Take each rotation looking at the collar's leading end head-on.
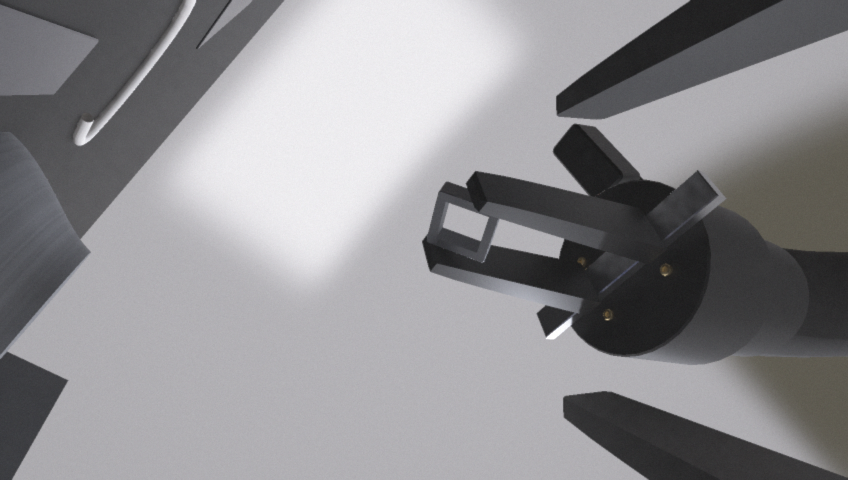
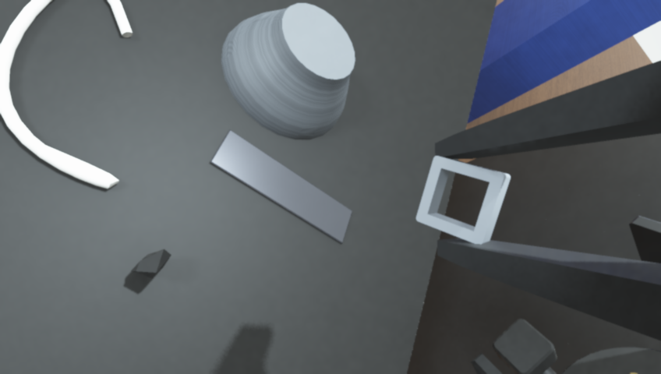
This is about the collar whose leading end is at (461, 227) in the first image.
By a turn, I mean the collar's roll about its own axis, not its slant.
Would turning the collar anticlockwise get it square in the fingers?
no
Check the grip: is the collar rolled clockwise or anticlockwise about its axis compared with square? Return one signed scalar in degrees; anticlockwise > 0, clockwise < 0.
+19
